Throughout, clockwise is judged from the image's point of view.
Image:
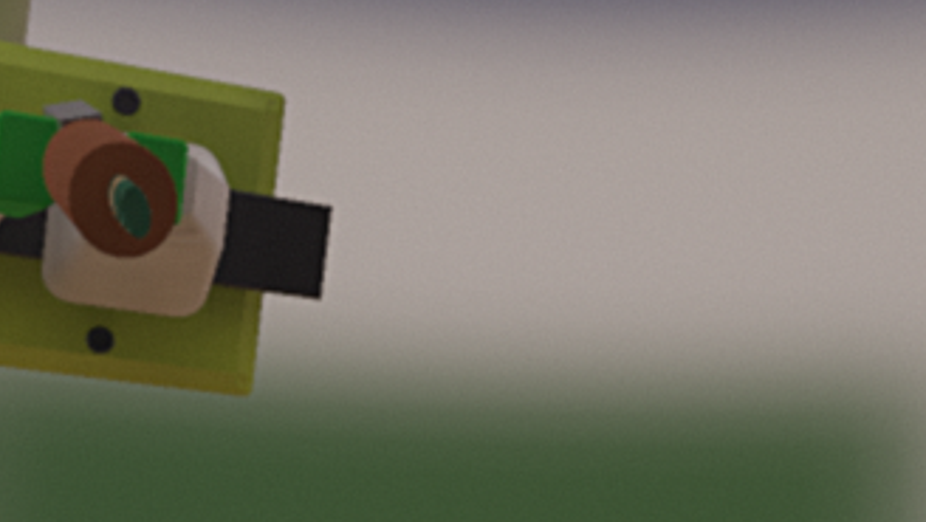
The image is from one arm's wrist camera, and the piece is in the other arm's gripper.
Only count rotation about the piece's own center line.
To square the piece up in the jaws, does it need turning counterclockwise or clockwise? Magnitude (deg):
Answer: 18° clockwise
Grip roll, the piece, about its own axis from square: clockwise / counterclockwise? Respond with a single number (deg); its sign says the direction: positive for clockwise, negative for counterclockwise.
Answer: -18
